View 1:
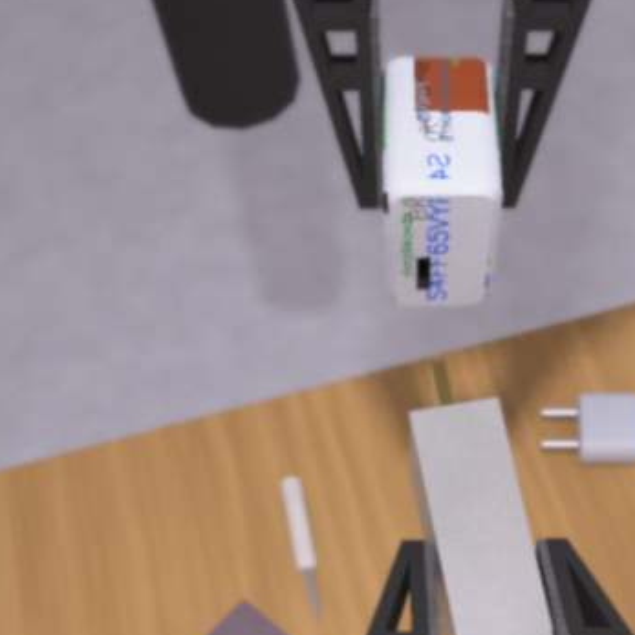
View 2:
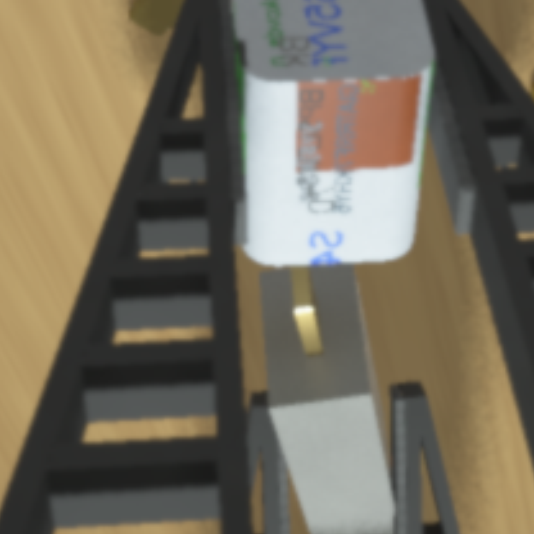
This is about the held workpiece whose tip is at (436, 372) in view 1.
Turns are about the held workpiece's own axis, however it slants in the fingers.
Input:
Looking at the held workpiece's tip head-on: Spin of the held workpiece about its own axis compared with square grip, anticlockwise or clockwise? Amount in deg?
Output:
Clockwise, 0.3 degrees
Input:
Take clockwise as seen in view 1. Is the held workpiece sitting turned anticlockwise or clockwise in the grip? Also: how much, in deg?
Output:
Anticlockwise, 0.3 degrees
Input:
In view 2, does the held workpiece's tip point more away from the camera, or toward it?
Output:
Toward
